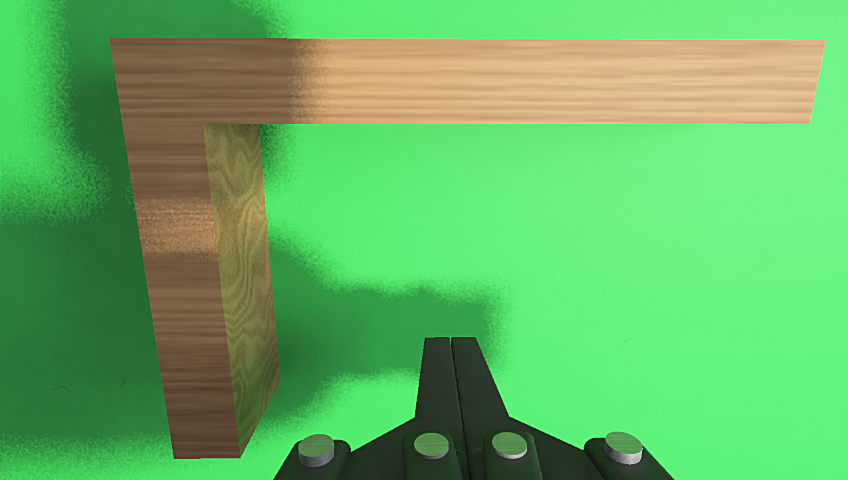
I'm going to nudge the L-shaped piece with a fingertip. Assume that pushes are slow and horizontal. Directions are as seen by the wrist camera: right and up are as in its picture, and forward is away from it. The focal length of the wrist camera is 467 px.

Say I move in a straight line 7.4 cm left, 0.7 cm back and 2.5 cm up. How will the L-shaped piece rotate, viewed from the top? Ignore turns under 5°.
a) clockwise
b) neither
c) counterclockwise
a

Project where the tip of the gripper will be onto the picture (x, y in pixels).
(86, 267)

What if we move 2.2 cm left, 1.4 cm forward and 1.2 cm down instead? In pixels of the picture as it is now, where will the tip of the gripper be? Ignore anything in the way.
(358, 410)

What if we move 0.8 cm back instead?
(452, 392)
